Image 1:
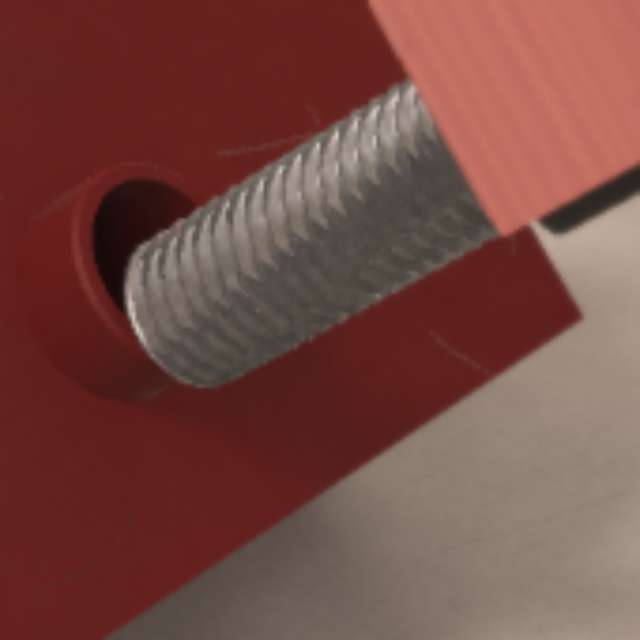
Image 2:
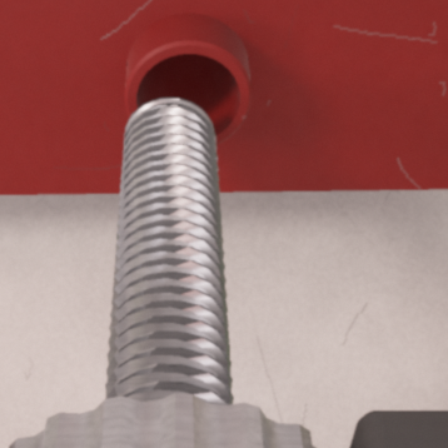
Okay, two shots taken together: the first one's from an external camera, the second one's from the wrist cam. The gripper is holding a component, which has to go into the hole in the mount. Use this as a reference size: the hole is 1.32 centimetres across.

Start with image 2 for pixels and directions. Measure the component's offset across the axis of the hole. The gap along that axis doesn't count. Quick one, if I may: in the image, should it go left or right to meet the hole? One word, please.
right
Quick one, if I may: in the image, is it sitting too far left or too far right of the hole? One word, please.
left
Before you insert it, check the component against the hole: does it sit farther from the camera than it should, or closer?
Farther
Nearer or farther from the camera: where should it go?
nearer
